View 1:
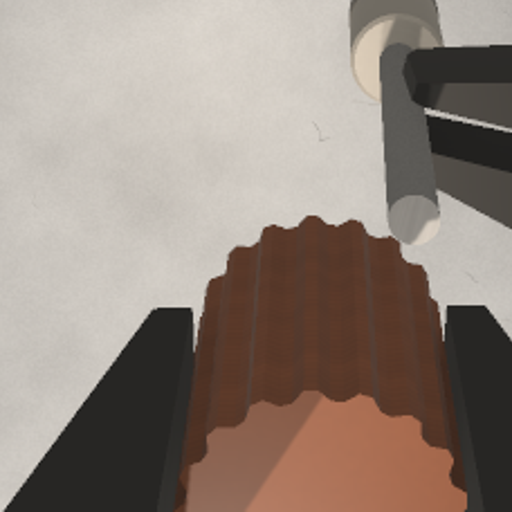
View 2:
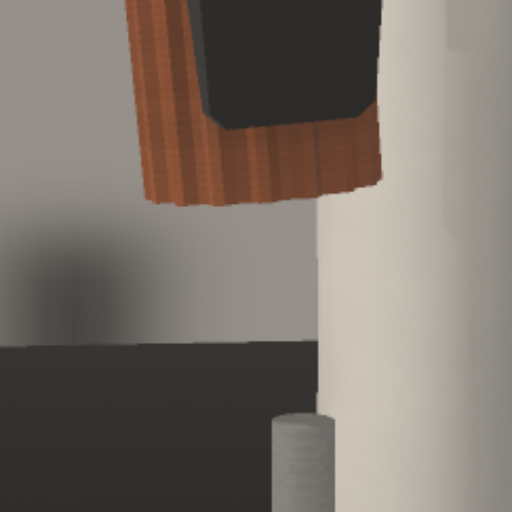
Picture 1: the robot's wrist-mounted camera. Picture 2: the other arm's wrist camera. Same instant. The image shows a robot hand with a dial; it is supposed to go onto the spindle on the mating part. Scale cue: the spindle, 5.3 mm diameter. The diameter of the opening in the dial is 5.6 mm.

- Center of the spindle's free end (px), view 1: [414, 220]
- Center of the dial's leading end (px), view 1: [319, 324]
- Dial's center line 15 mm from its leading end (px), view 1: [320, 438]
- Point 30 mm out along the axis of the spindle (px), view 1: [430, 381]
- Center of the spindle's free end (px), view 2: [303, 420]
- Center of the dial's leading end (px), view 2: [263, 187]
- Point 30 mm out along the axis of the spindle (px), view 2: [303, 55]
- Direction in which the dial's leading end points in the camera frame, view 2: [0.08, 0.98, 0.19]
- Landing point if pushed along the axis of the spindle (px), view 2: [264, 397]
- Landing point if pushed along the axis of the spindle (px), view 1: [324, 231]
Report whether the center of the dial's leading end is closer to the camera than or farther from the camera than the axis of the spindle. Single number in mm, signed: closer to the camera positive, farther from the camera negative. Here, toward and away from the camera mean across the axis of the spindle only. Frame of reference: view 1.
-1.0
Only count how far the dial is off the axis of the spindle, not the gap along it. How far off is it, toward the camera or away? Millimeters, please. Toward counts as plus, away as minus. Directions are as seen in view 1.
-1.0 mm
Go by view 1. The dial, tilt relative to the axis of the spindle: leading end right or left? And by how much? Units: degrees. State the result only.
1 degree left
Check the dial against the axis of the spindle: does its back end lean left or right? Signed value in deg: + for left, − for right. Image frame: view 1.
-1
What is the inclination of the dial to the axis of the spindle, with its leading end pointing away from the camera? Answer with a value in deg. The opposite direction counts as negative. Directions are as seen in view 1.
-5
